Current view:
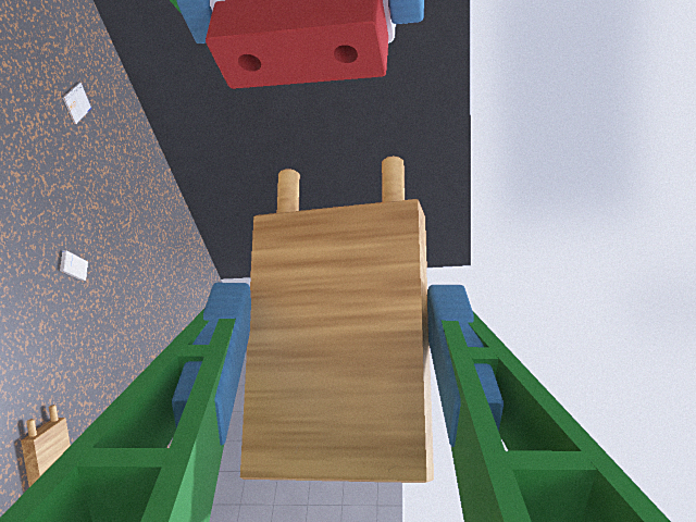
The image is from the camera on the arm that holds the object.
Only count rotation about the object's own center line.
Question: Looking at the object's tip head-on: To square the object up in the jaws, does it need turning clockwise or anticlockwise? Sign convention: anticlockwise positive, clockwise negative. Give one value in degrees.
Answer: +16
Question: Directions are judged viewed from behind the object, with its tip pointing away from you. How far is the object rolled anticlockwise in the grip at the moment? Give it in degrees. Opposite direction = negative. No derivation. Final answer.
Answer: +16
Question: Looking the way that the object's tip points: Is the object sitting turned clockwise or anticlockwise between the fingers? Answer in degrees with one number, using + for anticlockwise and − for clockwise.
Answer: +16
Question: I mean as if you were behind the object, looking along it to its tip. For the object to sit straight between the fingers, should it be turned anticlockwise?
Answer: no
